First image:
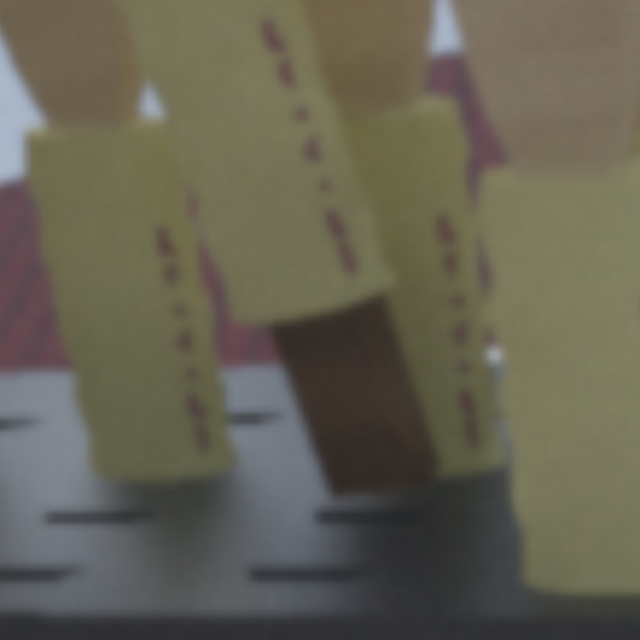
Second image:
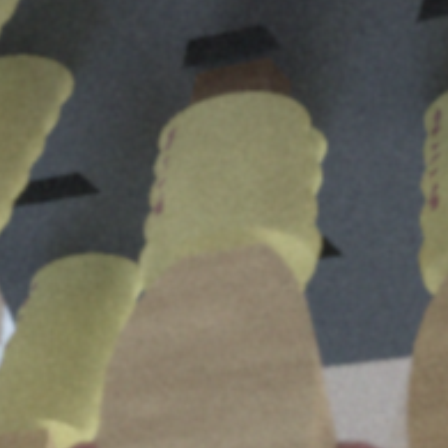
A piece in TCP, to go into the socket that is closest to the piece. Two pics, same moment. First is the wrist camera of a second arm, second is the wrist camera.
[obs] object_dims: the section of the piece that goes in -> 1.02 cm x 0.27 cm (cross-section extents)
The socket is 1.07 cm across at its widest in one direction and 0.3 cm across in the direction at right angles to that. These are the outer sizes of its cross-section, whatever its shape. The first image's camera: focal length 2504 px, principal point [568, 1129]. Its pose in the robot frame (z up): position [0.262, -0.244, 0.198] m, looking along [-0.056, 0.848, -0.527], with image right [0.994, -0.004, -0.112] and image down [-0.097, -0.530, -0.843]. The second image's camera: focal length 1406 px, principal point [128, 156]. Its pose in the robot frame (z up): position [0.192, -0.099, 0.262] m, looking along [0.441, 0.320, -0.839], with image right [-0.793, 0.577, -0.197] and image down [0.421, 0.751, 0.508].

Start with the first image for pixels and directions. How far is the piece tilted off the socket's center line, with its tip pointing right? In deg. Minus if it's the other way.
10

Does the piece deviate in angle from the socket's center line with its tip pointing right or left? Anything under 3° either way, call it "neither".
Right

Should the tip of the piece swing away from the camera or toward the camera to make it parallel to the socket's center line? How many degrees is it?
Toward, 2°

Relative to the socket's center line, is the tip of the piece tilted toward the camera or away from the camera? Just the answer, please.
Away

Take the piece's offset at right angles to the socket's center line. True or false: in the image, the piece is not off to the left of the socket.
True

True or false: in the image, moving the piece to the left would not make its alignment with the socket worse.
True

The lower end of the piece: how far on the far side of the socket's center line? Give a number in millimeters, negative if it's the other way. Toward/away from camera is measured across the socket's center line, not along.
2.8

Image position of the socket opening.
[369, 516]

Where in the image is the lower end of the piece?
[378, 486]

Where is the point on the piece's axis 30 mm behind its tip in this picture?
[239, 91]

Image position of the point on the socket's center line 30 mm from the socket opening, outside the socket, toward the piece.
[303, 99]

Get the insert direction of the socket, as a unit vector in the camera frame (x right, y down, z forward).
[0.11, 0.84, 0.53]

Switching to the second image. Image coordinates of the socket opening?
[228, 45]

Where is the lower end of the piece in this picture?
[236, 77]

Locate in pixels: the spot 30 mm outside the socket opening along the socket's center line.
[177, 209]

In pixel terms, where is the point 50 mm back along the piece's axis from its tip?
[226, 330]

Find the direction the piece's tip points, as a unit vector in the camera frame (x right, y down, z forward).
[0.08, -0.39, 0.92]

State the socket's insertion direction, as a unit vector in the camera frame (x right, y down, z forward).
[0.20, -0.51, 0.84]

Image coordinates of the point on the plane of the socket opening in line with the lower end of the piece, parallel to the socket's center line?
[238, 71]

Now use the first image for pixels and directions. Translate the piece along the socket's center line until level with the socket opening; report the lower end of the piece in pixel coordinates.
[381, 503]
